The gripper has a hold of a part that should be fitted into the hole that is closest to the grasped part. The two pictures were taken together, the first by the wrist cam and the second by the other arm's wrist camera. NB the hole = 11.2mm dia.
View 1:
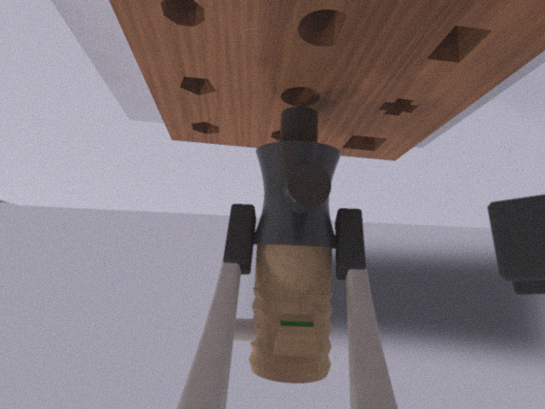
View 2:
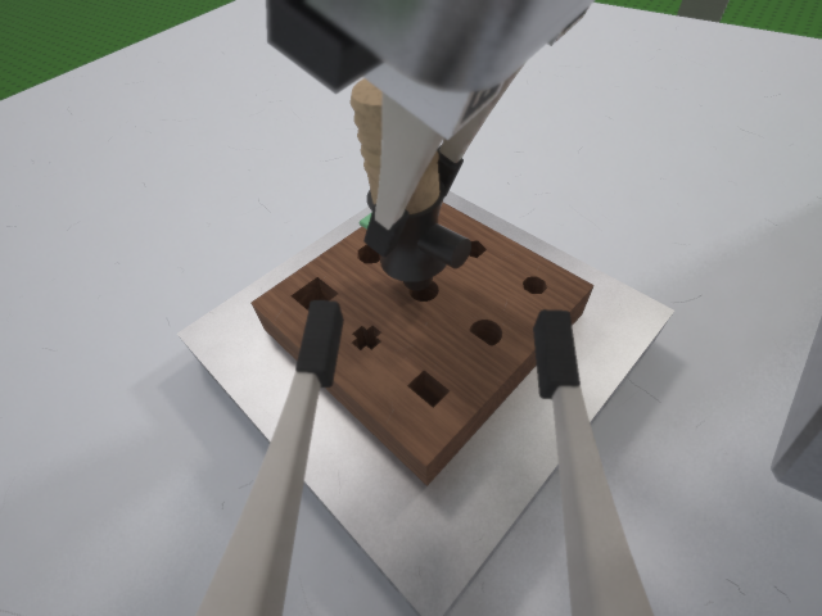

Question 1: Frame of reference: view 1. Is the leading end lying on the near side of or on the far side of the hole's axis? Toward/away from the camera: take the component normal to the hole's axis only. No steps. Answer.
far side
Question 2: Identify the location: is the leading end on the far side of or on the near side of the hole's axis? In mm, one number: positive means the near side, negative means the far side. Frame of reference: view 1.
-2.4
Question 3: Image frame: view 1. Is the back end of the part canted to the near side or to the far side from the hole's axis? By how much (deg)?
far side, 4°
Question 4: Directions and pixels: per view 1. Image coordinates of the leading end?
(299, 113)
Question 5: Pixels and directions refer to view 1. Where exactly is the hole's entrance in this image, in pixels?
(300, 97)
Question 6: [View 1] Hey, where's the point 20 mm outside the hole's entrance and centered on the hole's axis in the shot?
(297, 164)
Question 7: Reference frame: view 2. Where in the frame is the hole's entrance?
(423, 290)
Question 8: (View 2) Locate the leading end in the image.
(418, 280)
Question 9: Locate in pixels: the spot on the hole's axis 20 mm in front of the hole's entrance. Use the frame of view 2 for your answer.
(422, 251)
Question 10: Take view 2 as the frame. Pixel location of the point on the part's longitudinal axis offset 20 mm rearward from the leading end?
(412, 238)
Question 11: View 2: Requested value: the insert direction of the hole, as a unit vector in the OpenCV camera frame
[0.05, 0.63, 0.78]
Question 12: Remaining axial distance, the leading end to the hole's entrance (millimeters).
3.9 mm
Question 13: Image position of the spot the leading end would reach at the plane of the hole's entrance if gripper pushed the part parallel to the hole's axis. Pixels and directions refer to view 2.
(418, 287)
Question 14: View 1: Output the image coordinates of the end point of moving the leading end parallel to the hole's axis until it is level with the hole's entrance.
(300, 101)
